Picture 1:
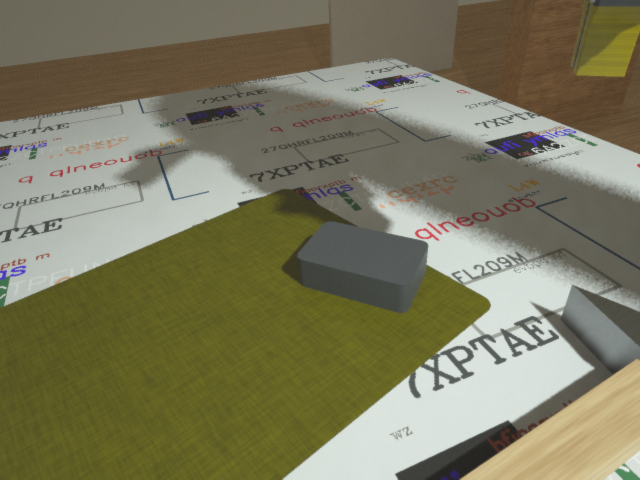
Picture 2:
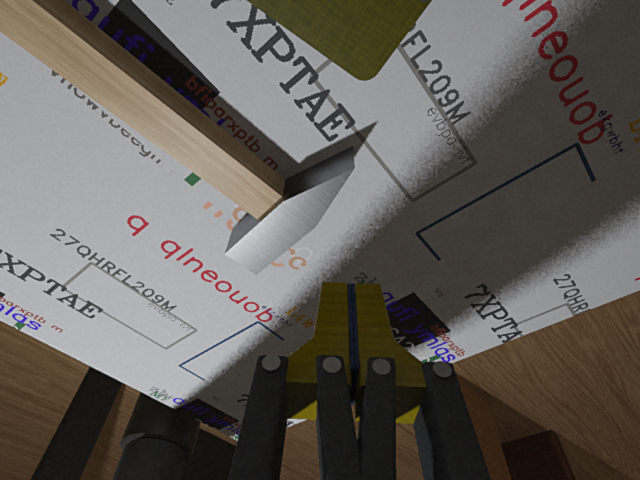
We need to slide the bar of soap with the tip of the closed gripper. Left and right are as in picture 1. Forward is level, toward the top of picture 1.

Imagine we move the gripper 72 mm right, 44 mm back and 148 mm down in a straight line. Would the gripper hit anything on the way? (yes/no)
yes
